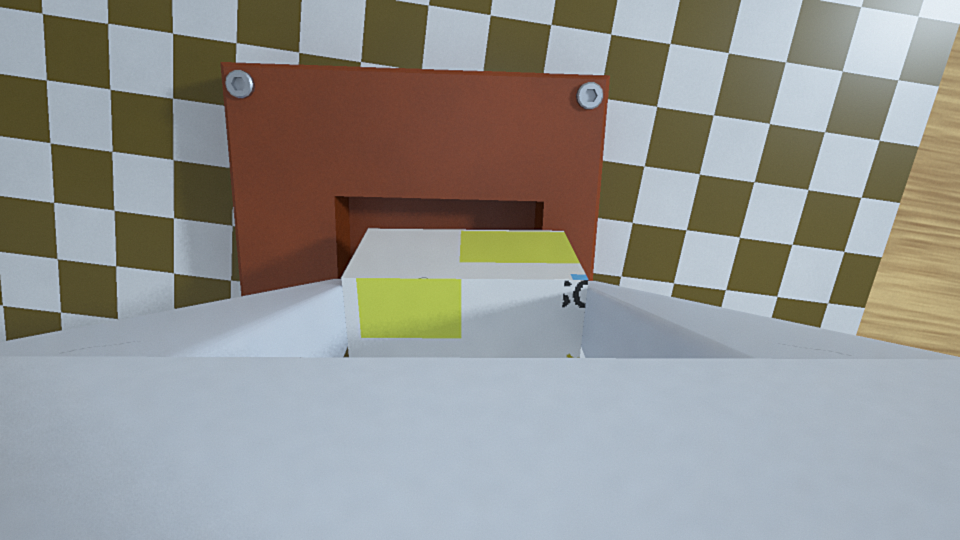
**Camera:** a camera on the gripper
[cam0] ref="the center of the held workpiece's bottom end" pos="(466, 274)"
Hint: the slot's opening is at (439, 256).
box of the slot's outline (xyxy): [334, 195, 544, 312]
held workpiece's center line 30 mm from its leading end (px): (465, 330)
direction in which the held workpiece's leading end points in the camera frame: [-0.02, -0.40, 0.92]
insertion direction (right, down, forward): [-0.03, -0.25, 0.97]
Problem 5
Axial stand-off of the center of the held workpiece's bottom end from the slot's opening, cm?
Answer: Unclear from nearly end-on: roughly 0.20 to 1.80 cm. A look from the side would settle it.
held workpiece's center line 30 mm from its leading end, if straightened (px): (465, 309)
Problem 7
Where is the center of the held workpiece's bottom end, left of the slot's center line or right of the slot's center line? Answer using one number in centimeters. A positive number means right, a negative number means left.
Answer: 0.75
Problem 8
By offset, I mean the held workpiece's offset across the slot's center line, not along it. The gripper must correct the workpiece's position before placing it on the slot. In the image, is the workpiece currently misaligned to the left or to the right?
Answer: To the right
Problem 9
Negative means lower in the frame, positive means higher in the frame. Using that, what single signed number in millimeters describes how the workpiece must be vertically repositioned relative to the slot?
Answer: +2.9 mm
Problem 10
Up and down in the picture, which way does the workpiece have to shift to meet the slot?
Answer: Up
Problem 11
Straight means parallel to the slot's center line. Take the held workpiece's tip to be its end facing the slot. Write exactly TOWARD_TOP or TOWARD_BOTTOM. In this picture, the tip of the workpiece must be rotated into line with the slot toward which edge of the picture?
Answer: TOWARD_BOTTOM
